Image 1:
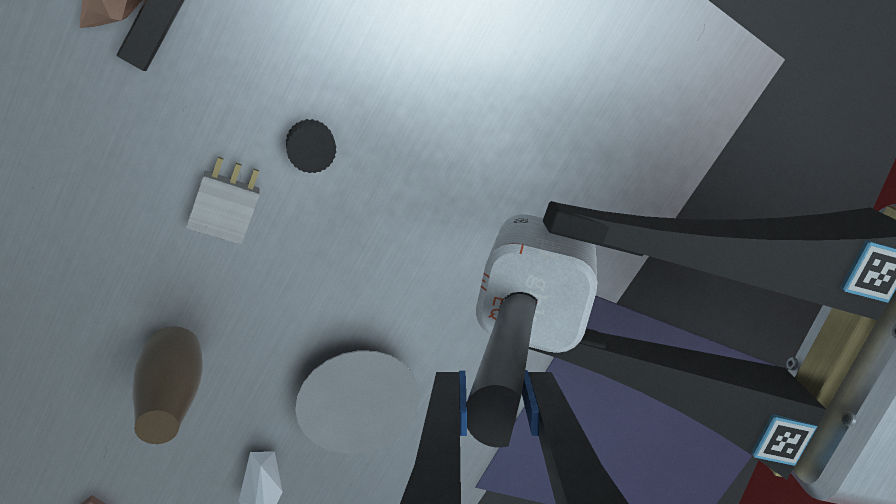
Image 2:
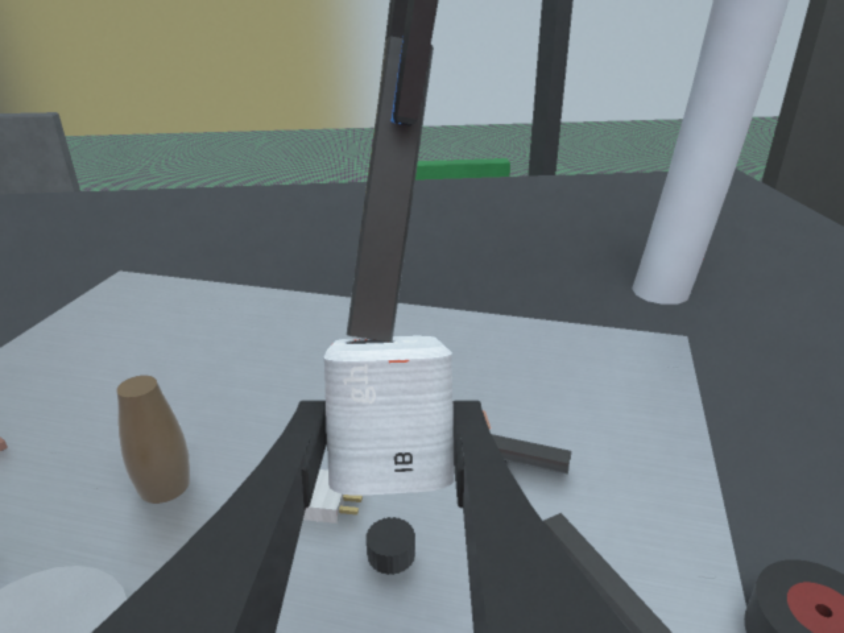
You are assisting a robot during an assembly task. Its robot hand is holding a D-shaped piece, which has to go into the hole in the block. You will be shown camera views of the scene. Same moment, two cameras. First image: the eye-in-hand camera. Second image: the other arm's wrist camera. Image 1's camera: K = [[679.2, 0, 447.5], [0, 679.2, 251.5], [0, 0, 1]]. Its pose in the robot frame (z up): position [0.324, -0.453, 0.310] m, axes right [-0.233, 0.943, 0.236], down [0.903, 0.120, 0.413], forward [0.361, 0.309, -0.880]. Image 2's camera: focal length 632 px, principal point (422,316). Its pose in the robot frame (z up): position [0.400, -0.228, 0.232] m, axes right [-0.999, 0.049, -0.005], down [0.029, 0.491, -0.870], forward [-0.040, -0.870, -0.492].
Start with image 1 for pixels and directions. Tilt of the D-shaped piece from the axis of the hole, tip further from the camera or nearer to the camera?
Further
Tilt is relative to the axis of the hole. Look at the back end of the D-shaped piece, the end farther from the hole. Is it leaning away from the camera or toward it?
Toward it
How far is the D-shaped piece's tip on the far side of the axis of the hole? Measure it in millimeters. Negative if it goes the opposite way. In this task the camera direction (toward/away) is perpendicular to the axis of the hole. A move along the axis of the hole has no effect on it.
+0.2
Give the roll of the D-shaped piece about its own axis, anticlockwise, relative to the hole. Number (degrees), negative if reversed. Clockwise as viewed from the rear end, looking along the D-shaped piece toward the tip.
0
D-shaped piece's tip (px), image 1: (520,314)
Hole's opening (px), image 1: (520,312)
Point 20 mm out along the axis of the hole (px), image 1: (514,342)
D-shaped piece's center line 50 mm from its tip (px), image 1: (507,370)
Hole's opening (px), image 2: (370,341)
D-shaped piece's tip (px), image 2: (369,337)
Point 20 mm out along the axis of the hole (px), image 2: (367,265)
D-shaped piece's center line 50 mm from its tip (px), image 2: (396,145)
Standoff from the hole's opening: 1.1 mm
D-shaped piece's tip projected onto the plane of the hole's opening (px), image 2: (369,341)
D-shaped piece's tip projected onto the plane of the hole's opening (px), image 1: (520,312)
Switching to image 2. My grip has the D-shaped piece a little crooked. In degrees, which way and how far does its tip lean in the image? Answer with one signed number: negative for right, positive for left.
10°
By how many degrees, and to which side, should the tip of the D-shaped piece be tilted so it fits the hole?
10° to the right
